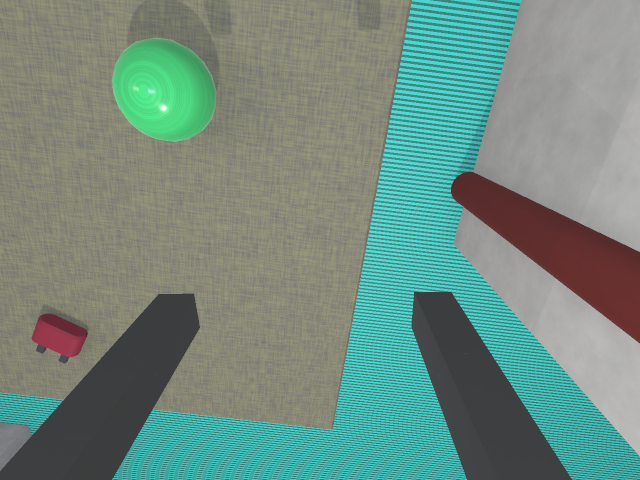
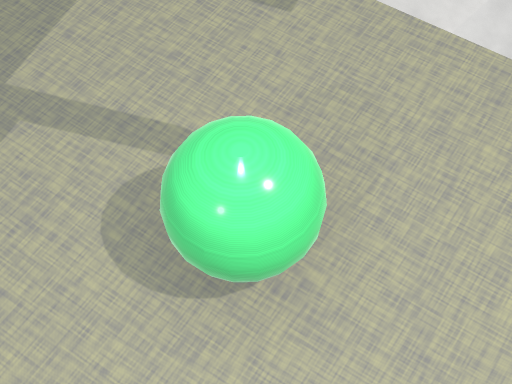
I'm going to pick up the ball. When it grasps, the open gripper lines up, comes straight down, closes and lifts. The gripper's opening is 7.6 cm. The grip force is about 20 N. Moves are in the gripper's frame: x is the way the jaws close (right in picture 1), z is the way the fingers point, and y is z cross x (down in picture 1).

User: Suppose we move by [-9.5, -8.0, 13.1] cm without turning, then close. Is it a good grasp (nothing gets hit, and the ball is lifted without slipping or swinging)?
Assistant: Yes.
